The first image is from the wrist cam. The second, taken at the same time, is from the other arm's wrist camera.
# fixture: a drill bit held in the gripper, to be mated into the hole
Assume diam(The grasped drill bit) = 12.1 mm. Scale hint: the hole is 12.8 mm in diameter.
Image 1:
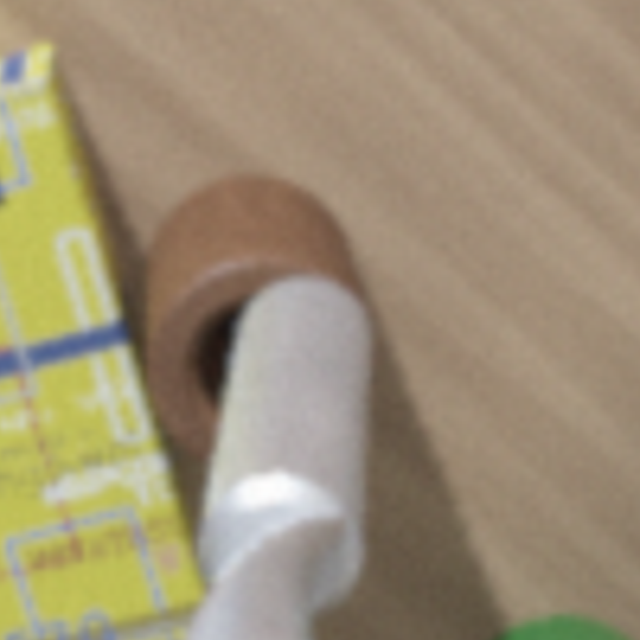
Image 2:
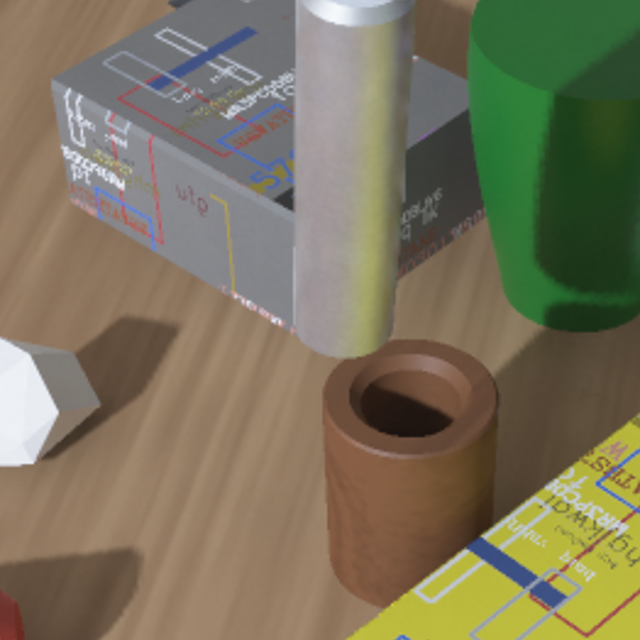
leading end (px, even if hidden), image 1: (305, 337)
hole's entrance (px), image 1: (262, 371)
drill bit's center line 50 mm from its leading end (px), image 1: (277, 570)
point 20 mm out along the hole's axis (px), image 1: (272, 450)
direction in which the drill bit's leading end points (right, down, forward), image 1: [0.08, -0.50, 0.86]
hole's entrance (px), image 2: (410, 394)
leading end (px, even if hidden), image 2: (343, 328)
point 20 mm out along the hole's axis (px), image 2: (411, 267)
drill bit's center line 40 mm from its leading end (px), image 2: (354, 48)
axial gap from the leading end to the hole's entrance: 11.5 mm
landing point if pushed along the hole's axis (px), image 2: (345, 399)
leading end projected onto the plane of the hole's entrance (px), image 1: (298, 296)
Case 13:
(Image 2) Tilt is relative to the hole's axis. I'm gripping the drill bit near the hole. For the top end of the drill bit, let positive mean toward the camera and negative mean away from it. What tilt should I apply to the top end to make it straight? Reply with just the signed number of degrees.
-5
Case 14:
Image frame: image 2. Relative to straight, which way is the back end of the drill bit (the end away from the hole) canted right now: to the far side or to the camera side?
Camera side
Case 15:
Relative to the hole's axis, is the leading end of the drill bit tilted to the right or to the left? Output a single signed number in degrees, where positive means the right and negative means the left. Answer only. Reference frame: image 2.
-3
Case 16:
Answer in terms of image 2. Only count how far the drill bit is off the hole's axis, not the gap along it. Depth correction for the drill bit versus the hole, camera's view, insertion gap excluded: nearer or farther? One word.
farther
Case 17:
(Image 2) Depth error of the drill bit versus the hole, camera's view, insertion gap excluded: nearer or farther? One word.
nearer
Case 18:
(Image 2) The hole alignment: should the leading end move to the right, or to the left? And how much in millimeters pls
right, 8.2 mm
